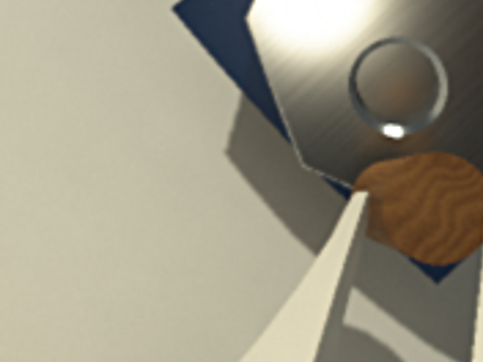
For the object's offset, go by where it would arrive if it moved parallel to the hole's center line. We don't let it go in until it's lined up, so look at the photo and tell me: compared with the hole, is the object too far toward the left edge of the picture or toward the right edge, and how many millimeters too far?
Toward the left edge, 2.2 mm
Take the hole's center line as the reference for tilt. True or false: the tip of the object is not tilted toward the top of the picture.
True
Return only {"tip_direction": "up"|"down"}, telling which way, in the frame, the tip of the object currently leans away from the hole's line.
{"tip_direction": "down"}
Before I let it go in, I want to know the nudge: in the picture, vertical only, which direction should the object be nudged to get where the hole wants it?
Up
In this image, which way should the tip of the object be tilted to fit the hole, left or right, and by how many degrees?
Right, 8 degrees
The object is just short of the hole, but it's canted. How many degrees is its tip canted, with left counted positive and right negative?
+8°
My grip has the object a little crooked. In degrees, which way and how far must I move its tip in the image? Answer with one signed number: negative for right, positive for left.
-8°
